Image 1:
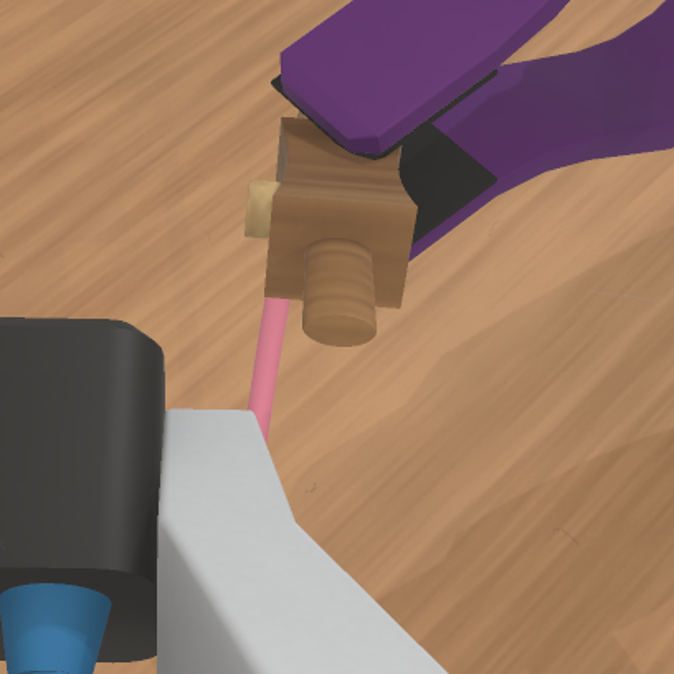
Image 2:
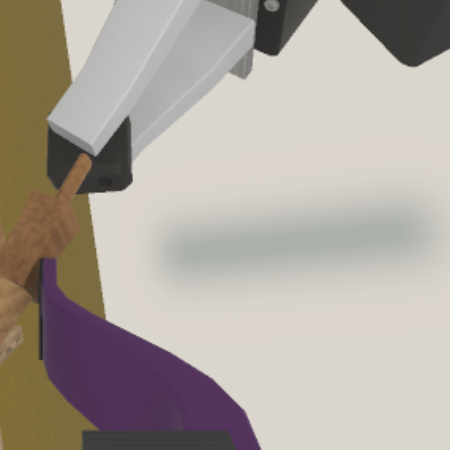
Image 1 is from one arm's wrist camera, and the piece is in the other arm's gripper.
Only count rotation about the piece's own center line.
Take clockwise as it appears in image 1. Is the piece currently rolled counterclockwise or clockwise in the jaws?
clockwise
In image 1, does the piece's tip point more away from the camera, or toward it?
toward
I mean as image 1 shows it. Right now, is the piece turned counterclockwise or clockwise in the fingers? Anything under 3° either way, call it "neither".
clockwise
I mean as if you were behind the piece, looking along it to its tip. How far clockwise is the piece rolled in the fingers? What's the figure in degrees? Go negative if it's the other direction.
-15
